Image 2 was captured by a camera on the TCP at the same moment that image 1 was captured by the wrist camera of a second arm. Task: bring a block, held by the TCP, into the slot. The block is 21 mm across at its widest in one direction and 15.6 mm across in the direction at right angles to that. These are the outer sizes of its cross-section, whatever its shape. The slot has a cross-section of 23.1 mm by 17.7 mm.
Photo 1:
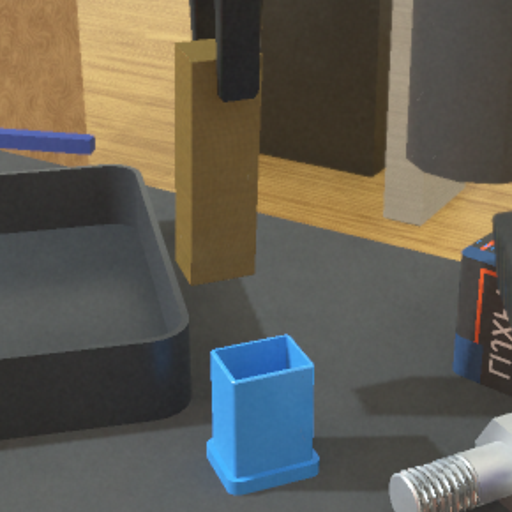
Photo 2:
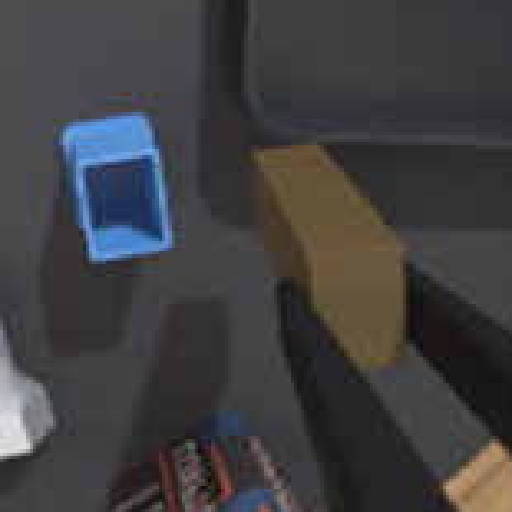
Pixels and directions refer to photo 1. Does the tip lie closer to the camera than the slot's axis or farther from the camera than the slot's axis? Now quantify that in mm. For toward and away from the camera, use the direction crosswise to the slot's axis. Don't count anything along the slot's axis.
farther, 36 mm

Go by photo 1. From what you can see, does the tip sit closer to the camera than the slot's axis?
no

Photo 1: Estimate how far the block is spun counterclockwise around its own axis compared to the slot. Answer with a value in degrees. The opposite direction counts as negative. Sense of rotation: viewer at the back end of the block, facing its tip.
0

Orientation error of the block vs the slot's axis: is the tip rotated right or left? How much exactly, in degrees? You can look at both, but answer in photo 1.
left, 2°

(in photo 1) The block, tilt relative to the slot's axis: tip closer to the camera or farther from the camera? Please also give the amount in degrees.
farther, 5°

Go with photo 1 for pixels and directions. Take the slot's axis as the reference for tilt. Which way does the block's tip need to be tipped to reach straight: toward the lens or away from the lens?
Toward the lens, by 5°.
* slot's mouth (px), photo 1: (261, 357)
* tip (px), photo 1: (214, 268)
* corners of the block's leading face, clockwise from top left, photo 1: (175, 261), (237, 250), (254, 275), (191, 286)
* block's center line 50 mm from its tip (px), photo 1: (217, 123)
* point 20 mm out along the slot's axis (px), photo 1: (261, 297)
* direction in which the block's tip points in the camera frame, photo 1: [-0.03, 0.86, 0.51]
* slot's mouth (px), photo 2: (123, 206)
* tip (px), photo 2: (288, 190)
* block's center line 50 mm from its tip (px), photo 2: (331, 263)
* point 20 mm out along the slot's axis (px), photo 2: (132, 230)
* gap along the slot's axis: 12 mm
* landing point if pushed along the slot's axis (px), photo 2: (276, 178)
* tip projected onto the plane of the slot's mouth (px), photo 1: (215, 300)

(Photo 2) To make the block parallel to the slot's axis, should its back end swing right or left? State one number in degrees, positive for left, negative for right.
-6

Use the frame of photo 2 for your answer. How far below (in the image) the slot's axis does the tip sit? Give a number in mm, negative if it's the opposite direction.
-7

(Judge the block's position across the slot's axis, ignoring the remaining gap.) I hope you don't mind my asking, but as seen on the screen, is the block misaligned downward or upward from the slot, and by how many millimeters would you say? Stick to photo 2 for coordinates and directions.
Upward, 7 mm
